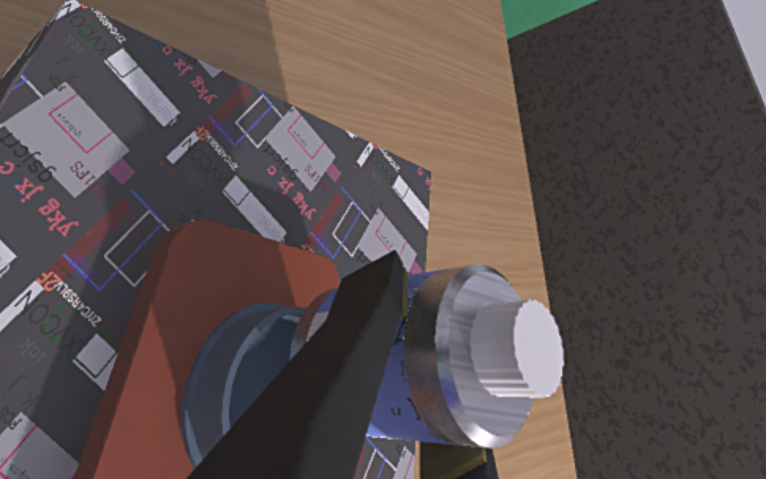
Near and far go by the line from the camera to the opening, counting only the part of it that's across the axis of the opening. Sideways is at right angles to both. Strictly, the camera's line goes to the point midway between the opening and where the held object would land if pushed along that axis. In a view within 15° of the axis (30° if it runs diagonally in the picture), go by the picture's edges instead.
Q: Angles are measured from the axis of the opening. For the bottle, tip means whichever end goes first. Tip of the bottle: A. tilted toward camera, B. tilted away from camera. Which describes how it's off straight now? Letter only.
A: B
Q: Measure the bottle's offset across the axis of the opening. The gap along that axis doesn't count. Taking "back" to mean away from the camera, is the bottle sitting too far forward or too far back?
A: too far back
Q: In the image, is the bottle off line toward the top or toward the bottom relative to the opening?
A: Toward the top
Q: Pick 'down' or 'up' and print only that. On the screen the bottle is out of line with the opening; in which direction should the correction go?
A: down
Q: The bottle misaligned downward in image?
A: No
